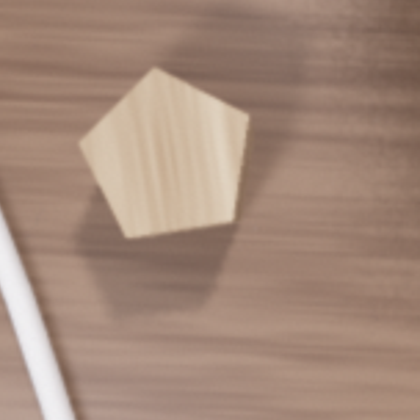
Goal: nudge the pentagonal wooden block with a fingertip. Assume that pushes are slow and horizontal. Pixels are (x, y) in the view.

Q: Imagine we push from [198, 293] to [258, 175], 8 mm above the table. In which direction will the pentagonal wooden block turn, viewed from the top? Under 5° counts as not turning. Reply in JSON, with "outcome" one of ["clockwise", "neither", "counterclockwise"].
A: {"outcome": "counterclockwise"}
